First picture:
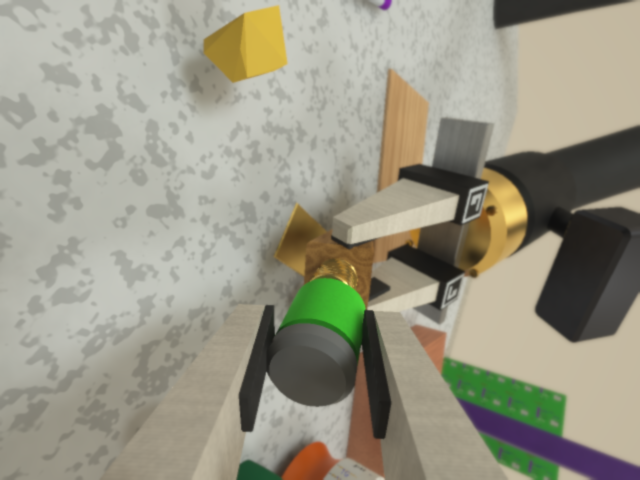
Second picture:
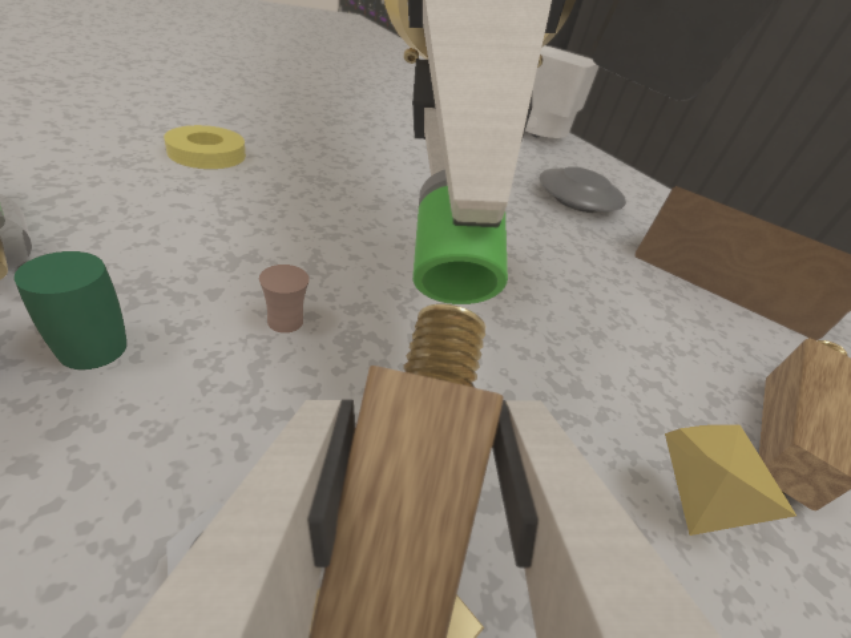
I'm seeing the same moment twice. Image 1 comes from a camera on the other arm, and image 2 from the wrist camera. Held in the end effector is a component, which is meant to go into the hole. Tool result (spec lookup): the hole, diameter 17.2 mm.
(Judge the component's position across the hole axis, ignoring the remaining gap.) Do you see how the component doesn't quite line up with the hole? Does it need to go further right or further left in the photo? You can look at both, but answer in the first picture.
It needs to go further right.
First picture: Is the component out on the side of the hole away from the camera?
Yes
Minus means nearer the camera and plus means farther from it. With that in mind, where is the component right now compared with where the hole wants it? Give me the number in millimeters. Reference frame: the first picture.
+1.8 mm
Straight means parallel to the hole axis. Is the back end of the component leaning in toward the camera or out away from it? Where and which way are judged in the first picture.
away
